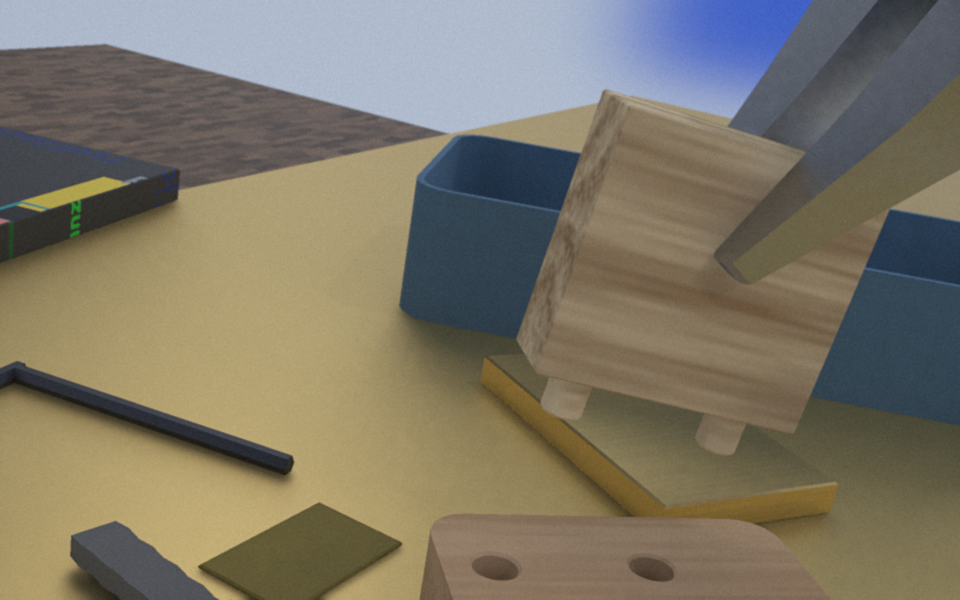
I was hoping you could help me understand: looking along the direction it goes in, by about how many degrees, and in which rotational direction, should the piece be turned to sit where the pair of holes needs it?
2° counterclockwise
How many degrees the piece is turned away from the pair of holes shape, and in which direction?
2° clockwise
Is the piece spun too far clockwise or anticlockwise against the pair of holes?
clockwise
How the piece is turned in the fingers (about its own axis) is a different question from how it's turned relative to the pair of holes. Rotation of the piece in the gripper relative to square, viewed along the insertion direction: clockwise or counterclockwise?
Clockwise
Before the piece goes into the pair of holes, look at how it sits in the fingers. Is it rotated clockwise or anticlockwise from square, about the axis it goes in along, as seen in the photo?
It's rotated clockwise from square.
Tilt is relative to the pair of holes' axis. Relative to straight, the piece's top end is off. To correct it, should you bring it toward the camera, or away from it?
toward
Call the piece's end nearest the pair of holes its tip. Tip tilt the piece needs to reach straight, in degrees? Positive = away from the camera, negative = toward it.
+4°
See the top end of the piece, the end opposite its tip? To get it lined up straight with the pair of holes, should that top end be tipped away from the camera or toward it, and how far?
Toward the camera, 4 degrees.
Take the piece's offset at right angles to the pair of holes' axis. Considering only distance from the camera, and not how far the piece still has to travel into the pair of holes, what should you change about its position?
Move it closer to the camera
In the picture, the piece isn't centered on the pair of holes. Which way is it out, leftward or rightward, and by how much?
Rightward, 6 mm
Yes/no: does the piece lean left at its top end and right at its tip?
no
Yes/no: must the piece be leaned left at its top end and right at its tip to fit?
yes
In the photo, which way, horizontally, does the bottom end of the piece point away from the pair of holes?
Left
